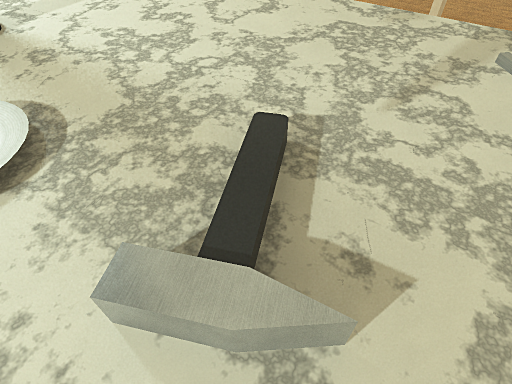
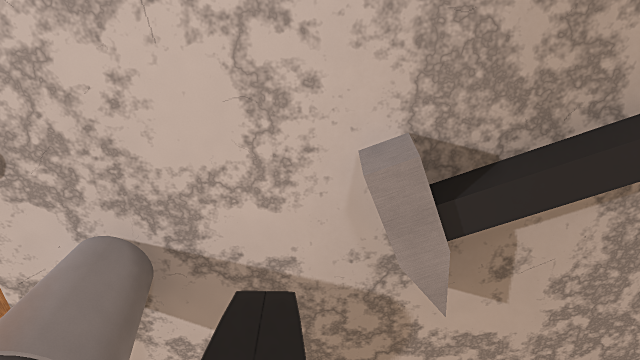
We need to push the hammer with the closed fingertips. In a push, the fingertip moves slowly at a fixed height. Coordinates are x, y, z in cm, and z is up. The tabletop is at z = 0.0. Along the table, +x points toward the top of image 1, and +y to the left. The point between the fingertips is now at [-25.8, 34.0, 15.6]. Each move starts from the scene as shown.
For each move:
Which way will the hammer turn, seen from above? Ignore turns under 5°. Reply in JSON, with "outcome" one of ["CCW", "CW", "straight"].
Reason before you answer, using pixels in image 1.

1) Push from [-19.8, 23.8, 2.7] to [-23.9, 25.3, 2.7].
Center of mass: [209, 290]
Path: [208, 222] to [171, 289]
Looking along the push, its line passes 1.5 cm right of the center of mass.
Pushing on the right turns it counterclockwise.
Answer: {"outcome": "CCW"}

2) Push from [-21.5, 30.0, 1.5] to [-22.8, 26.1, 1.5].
Center of mass: [209, 290]
Path: [100, 259] to [163, 280]
Looking along the push, its line passes 0.2 cm right of the center of mass.
That leaves almost no lever to turn it.
Answer: {"outcome": "straight"}

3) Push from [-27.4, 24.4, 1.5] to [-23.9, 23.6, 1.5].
Center of mass: [209, 290]
Path: [182, 372] to [207, 299]
The line of the push goes through the center of mass.
That leaves almost no lever to turn it.
Answer: {"outcome": "straight"}
